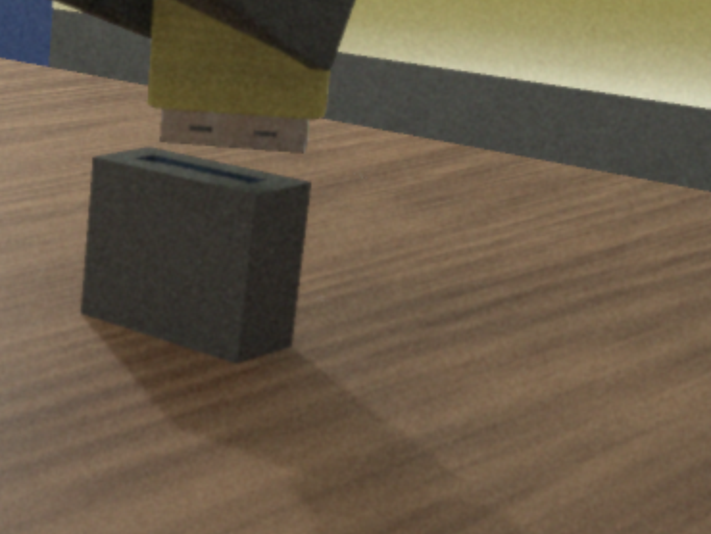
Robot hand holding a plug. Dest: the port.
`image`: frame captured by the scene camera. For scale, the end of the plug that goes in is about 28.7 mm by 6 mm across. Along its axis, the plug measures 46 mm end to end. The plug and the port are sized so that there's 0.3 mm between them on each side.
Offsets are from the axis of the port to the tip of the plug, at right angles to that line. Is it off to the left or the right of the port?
right

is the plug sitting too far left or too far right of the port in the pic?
too far right

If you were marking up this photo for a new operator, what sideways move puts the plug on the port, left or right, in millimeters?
Left, 6 mm

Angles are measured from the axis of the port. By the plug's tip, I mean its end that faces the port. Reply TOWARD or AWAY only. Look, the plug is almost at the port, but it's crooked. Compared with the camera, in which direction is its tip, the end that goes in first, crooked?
AWAY

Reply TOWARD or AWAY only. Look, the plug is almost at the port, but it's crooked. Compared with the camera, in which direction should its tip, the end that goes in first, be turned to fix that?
TOWARD

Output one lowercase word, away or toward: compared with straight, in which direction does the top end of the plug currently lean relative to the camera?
toward

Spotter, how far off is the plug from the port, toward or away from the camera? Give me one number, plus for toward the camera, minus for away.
+4 mm

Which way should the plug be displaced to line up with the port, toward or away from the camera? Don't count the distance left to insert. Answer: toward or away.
away
